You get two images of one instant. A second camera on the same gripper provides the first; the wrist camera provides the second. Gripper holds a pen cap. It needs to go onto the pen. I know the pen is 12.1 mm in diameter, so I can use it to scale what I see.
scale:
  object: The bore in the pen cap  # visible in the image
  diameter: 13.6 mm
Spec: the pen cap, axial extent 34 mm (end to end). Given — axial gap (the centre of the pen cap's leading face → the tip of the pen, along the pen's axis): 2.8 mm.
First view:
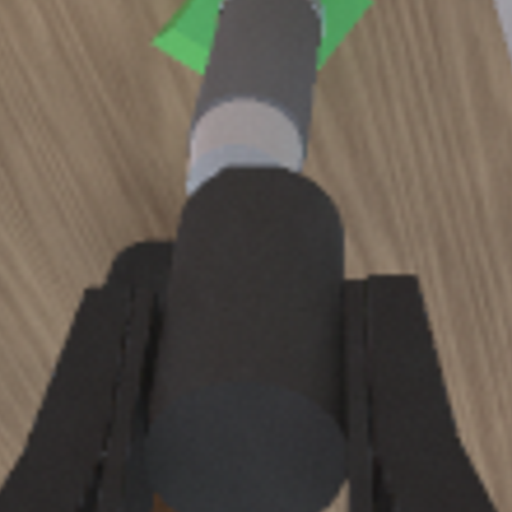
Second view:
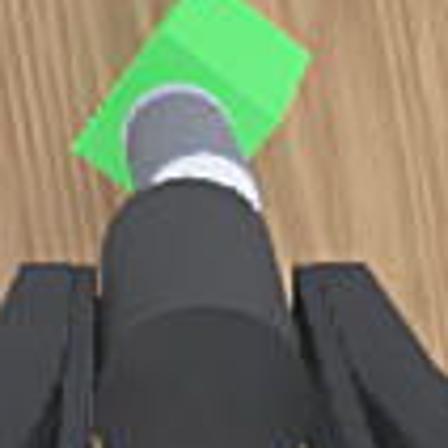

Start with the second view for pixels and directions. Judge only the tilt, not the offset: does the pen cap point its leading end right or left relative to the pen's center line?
Right
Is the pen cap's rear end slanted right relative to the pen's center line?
No
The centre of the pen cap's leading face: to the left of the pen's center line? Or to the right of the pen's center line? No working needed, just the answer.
Left
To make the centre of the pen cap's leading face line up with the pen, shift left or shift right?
Right
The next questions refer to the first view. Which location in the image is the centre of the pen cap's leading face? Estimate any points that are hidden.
[260, 234]
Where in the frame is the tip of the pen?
[233, 218]
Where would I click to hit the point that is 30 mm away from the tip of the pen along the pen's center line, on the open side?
[197, 414]
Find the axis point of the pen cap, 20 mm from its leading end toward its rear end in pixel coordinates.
[252, 357]
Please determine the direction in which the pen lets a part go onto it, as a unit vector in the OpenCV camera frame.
[0.02, -0.48, 0.88]
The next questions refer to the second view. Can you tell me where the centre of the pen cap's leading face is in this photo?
[187, 258]
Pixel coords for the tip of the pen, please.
[215, 249]
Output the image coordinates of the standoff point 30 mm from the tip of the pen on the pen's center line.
[255, 365]
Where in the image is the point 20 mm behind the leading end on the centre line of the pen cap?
[195, 338]
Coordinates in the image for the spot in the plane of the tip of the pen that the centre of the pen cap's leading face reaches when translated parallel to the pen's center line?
[184, 249]
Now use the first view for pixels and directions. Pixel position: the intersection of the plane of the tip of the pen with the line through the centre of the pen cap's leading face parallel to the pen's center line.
[263, 219]
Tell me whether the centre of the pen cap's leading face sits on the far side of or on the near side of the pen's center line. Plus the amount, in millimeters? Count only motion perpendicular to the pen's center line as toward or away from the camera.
Near side, 0.6 mm
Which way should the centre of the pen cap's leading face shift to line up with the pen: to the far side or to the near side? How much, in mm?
Far side, 0.6 mm
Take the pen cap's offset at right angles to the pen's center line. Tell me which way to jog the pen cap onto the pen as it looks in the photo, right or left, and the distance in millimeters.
Left, 2.9 millimeters
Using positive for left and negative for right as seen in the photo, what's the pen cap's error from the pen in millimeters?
-2.9 mm
